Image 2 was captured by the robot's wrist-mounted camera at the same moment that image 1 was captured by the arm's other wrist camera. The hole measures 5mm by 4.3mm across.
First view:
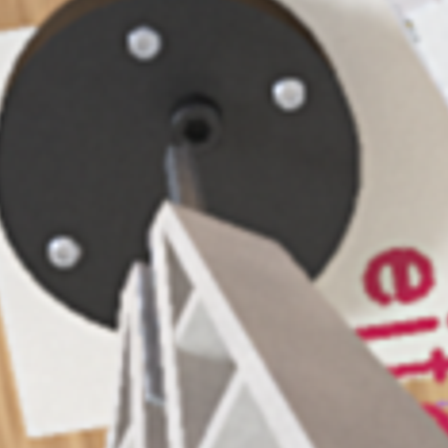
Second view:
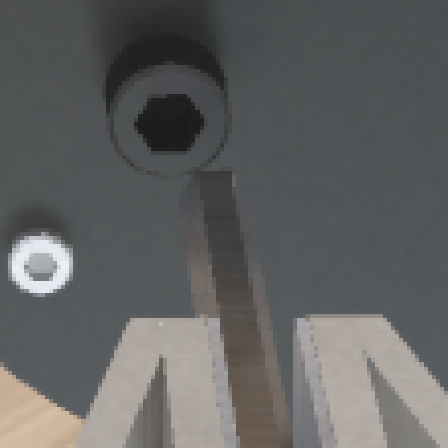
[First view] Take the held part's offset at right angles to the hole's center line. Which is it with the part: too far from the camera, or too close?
Too far from the camera, 1.0 mm.

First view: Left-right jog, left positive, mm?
-3.1 mm
